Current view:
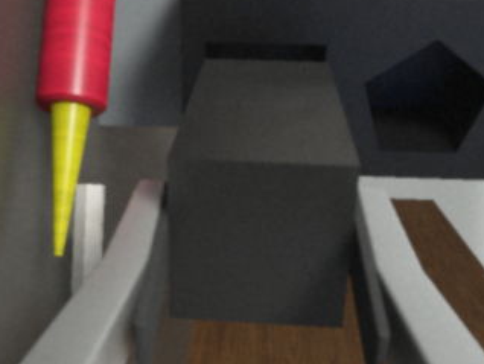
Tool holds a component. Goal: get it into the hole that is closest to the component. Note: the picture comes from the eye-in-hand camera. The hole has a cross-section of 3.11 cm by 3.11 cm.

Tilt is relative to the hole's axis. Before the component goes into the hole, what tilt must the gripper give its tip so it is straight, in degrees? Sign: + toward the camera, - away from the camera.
+7°
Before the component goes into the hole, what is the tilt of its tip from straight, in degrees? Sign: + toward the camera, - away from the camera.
-7°
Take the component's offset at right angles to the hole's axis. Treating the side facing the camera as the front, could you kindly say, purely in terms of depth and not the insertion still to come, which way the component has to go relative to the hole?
Toward the back
